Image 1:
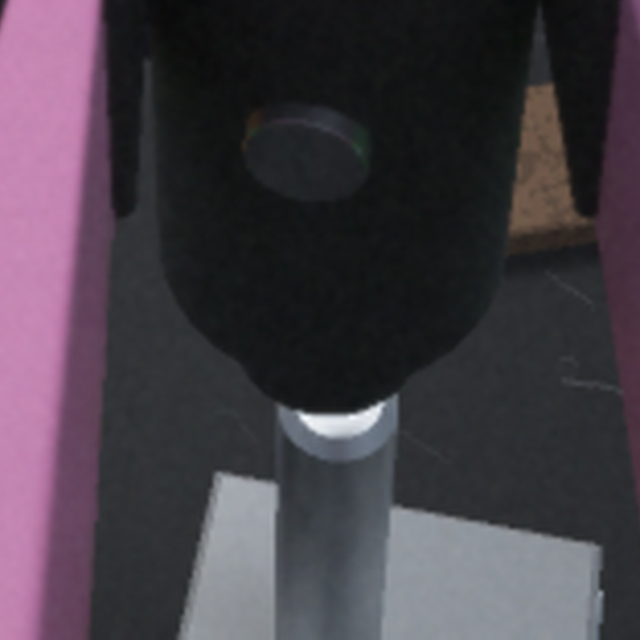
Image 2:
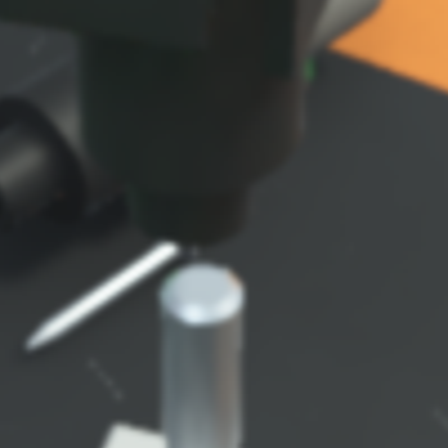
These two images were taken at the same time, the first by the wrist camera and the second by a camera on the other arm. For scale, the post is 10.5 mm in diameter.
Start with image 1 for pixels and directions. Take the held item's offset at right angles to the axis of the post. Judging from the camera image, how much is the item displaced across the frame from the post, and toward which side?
1.2 mm toward the left
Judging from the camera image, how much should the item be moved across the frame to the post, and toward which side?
1.2 mm toward the right
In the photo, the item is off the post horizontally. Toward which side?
The left side
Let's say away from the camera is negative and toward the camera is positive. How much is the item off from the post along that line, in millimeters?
+1.6 mm
